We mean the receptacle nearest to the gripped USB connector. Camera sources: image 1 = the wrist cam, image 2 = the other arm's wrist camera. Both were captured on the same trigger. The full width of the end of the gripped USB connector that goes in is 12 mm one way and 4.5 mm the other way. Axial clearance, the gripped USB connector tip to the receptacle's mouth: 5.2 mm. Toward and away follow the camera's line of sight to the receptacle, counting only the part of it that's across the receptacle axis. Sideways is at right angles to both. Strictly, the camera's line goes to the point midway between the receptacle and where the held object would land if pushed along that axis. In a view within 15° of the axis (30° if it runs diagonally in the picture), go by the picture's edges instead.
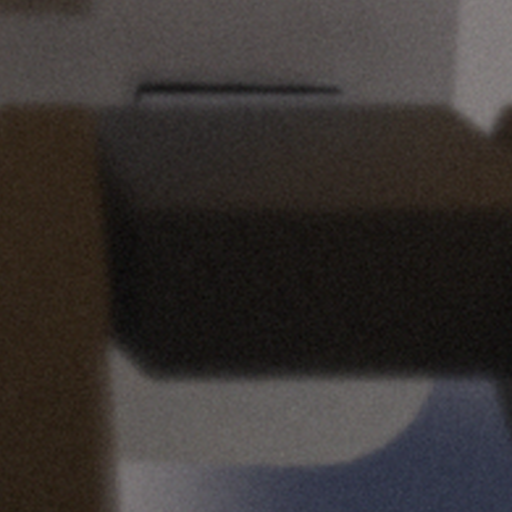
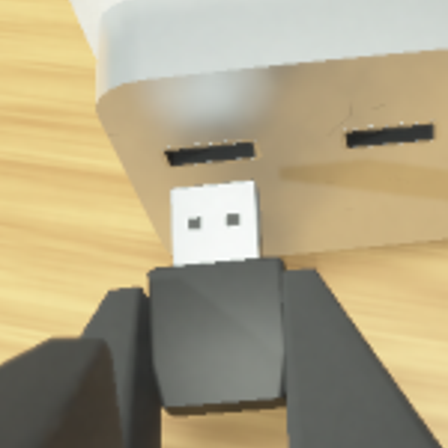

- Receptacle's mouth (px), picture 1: (238, 124)
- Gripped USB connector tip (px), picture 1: (243, 132)
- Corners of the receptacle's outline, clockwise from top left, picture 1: (136, 81), (344, 86), (340, 167), (133, 163)
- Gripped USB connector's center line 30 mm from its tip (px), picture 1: (336, 285)
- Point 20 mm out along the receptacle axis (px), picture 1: (283, 230)
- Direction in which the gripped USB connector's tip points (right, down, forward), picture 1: [-0.01, -0.09, 1.00]
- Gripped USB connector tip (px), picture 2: (215, 189)
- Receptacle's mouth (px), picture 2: (210, 153)
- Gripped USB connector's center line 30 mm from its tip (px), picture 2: (225, 398)
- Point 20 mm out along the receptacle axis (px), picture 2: (216, 285)
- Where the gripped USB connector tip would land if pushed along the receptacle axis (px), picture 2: (214, 156)
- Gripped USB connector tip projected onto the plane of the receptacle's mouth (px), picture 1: (233, 109)
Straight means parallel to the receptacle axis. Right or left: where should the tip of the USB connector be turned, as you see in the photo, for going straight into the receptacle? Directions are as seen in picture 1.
right
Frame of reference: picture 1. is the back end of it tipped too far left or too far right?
right
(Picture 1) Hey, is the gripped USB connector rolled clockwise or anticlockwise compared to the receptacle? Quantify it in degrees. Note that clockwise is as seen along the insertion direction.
Anticlockwise, 1 degree
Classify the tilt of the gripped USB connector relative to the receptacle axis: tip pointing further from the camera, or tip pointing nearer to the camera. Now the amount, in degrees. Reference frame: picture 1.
Further, 3 degrees
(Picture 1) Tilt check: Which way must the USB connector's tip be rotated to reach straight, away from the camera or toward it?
The tip must be rotated 3° toward the camera.
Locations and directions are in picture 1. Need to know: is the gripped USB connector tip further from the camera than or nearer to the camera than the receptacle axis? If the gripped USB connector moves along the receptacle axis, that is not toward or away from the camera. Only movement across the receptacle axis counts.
Nearer
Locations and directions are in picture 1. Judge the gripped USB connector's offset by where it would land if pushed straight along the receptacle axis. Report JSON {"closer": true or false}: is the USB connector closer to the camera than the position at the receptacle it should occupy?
{"closer": true}
